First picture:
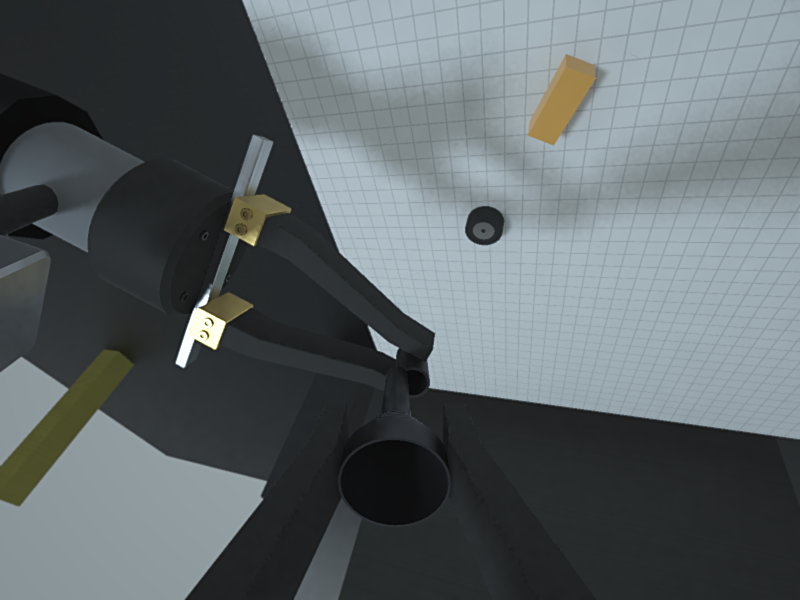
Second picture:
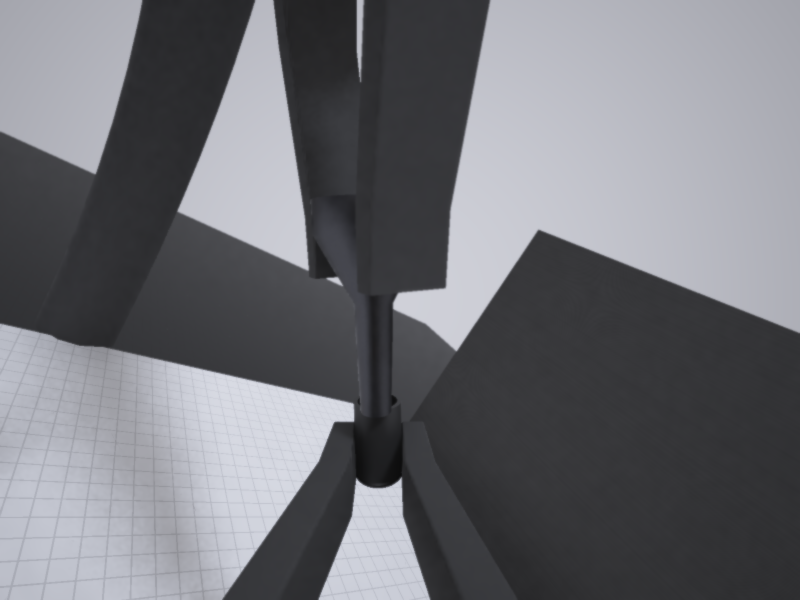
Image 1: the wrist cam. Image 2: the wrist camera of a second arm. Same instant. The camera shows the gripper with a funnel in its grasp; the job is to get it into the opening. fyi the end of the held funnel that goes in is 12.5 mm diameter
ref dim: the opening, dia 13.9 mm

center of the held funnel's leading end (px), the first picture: (396,375)
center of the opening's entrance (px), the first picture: (412,382)
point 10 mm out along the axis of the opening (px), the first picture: (413,394)
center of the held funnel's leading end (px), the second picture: (376,410)
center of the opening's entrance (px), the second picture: (377,400)
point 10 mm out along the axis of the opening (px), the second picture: (376,373)
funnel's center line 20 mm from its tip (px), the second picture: (374,351)
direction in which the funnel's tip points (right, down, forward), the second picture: [0.02, 0.99, 0.16]
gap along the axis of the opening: 0.0 cm
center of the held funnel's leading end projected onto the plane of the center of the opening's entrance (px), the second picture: (376,411)
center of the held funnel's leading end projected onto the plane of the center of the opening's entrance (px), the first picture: (396,375)

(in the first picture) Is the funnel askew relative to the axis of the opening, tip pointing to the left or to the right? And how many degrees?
0 degrees

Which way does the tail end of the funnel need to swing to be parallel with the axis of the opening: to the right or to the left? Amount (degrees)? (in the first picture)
0 degrees

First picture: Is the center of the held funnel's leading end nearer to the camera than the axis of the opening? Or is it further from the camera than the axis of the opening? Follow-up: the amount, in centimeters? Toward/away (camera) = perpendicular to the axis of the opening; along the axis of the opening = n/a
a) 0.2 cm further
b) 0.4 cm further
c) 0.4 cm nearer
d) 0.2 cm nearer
c

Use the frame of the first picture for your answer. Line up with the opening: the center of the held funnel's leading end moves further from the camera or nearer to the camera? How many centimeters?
0.4 cm further

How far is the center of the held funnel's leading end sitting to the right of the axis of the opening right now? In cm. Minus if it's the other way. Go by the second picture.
-0.1
